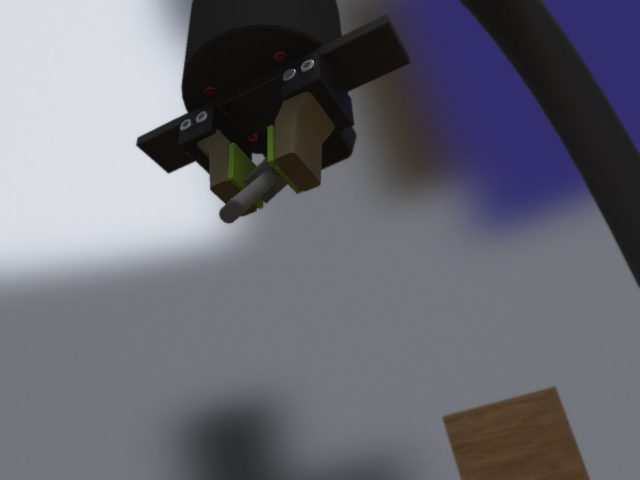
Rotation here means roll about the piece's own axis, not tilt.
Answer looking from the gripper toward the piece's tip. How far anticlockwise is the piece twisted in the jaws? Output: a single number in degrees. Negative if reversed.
-18.5

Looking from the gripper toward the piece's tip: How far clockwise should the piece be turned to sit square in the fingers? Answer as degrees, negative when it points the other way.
-18.5
